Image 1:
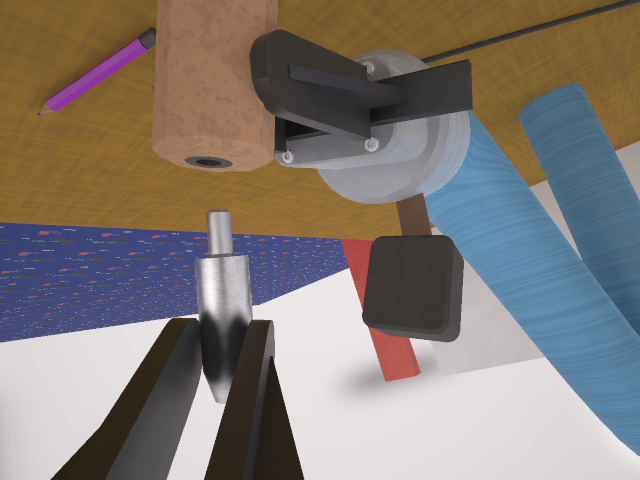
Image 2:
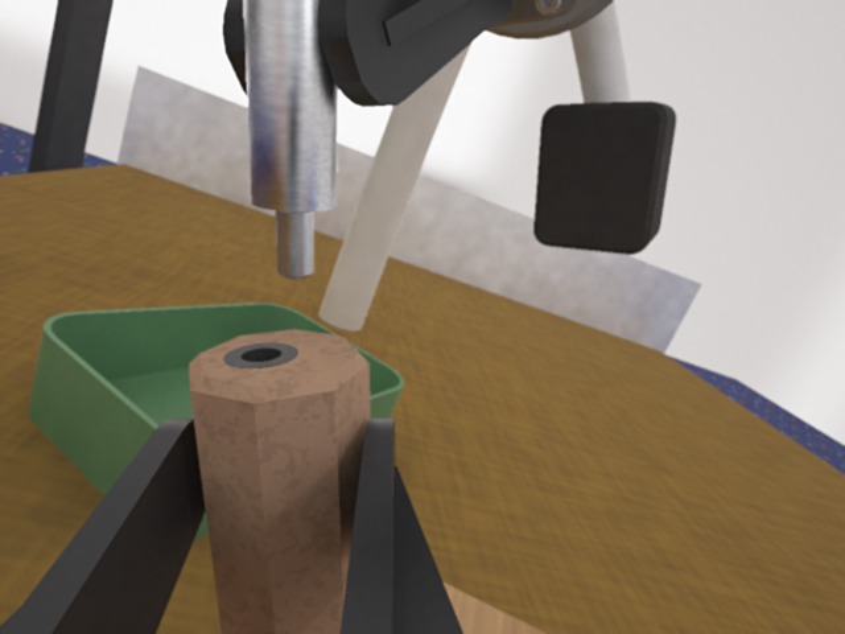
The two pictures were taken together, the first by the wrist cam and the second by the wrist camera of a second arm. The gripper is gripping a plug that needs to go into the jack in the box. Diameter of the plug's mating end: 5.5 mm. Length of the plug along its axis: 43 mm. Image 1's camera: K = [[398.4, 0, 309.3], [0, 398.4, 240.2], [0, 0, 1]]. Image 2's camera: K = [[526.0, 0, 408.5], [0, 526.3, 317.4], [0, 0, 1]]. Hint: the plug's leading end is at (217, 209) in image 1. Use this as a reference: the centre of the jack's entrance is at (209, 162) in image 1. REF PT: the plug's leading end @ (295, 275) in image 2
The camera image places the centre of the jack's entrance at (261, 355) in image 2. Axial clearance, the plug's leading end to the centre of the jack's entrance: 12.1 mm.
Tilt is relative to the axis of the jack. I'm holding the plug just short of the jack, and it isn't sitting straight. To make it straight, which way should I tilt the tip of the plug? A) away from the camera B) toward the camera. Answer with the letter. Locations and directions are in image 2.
B

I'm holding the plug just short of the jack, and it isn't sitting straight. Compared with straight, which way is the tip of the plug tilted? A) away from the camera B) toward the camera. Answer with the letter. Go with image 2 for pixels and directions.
A

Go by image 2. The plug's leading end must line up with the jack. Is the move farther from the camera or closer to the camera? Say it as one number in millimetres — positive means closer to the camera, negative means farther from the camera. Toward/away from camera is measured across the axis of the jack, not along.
1

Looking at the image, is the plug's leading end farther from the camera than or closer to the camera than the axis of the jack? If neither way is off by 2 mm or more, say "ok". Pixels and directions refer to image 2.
ok

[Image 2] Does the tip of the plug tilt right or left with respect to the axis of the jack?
left

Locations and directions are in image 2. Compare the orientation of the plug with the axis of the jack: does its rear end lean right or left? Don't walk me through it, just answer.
right

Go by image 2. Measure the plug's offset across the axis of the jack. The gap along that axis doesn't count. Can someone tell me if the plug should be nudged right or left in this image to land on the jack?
It should be nudged left.

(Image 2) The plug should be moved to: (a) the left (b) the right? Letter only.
a

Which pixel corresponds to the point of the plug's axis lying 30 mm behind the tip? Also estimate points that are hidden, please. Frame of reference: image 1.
(228, 340)

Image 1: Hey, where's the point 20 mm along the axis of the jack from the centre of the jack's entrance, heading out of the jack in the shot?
(206, 244)

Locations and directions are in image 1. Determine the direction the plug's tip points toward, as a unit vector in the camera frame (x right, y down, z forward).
[-0.08, -1.00, 0.02]

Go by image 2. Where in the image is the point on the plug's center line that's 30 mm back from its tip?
(293, 59)

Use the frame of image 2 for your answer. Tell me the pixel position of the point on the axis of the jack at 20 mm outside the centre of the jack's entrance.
(250, 226)

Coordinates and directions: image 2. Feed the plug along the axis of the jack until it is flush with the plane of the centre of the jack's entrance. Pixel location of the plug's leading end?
(300, 350)

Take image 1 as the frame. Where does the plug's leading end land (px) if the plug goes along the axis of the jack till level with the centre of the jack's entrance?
(219, 157)
